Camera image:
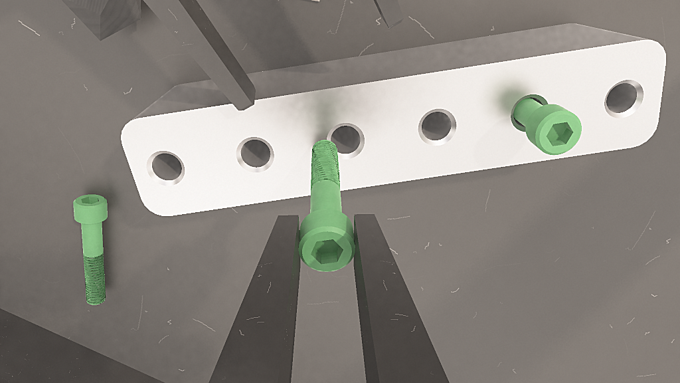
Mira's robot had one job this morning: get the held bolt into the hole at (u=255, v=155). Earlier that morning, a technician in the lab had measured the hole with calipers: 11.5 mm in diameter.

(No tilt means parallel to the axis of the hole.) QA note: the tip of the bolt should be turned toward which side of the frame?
Right
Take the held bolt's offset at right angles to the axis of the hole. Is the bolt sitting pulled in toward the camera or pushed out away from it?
Pulled in toward the camera, 8 mm.
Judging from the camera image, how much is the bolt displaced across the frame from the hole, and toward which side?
26 mm toward the right
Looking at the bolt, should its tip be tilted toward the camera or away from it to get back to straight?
away
